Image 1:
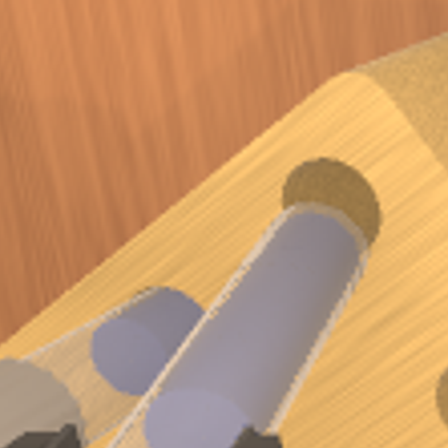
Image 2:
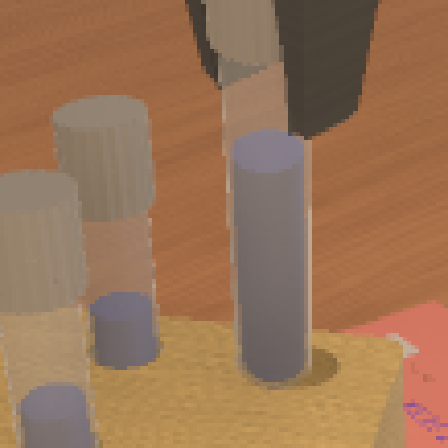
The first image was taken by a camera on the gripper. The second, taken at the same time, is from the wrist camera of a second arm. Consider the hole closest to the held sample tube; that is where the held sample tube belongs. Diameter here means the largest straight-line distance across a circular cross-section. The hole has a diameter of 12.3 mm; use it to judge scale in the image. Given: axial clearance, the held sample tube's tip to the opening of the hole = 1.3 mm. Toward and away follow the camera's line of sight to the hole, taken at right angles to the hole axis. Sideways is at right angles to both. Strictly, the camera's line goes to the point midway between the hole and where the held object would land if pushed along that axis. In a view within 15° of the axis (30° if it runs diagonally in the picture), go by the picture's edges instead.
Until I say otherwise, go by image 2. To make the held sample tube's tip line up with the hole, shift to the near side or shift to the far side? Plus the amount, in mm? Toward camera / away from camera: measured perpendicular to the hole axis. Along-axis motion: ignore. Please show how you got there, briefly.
Image 2: tip at (274, 365), hole at (299, 366)
Image 1: tip at (320, 245), hole at (331, 209)
Let g be the gap along the axis, d the offset away from image 2's camera, and s the offset to the right in image 2
s ≈ -3.8 mm
In image 2 it looks 0.3 mm out along the axis: 0.85 g + 0.52 d + 0.01 s = 0.3
In image 1 it looks 2.9 mm across the axis (down is positive): -0.93 d - 0.37 s = 2.9
Solving: g = 1.4 mm, d = -1.6 mm
Final answer: 1.6 mm to the far side

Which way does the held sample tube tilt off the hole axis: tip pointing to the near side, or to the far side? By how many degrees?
14° to the far side
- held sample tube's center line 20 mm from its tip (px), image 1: (268, 326)
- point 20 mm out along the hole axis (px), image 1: (239, 261)
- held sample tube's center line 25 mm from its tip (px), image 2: (270, 241)
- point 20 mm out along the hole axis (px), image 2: (294, 252)
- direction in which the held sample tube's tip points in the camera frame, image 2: [0.09, 0.75, 0.65]
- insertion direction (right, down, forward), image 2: [0.09, 0.89, 0.45]
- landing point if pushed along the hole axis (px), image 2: (275, 373)
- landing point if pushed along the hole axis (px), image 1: (325, 241)

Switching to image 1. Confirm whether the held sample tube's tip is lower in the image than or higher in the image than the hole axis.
lower

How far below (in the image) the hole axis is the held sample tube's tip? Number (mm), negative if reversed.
2.8
